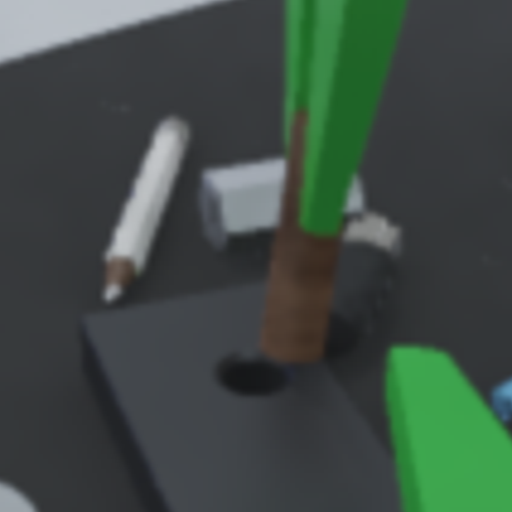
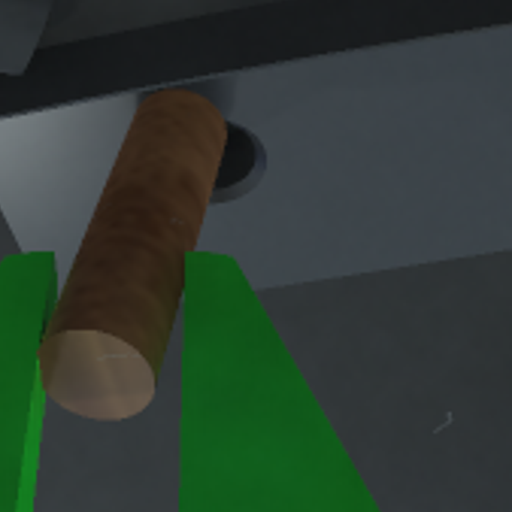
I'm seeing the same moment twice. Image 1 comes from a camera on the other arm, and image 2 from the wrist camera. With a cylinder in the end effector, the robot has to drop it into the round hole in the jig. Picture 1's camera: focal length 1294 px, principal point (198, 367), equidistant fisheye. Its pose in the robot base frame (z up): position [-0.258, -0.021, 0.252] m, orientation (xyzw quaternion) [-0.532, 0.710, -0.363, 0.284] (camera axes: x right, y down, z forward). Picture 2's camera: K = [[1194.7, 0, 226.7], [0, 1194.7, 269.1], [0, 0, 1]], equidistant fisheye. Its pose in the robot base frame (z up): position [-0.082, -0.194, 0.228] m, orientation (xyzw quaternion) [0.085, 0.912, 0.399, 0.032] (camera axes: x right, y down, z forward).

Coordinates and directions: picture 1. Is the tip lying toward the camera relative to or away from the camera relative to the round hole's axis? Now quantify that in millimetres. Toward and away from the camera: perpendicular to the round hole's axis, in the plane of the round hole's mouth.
5.0 mm away

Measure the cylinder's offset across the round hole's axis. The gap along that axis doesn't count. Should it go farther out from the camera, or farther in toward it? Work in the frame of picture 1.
Farther in toward the camera, 5.0 mm.

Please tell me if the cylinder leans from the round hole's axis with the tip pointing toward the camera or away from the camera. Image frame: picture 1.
toward

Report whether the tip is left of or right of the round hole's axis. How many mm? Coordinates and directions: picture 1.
7.2 mm right

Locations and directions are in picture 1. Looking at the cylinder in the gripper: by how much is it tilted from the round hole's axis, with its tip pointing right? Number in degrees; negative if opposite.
-7

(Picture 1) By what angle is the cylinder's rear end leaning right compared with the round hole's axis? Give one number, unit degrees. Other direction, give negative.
7
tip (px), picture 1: (290, 349)
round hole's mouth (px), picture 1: (254, 372)
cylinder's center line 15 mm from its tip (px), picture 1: (301, 279)
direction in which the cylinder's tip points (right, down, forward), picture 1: [-0.11, 0.90, 0.42]
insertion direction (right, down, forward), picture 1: [0.02, 0.82, 0.58]
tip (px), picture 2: (179, 130)
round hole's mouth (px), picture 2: (209, 162)
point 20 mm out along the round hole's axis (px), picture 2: (209, 269)
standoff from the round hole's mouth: 2.2 mm
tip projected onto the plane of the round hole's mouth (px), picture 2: (179, 119)
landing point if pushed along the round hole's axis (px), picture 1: (290, 358)
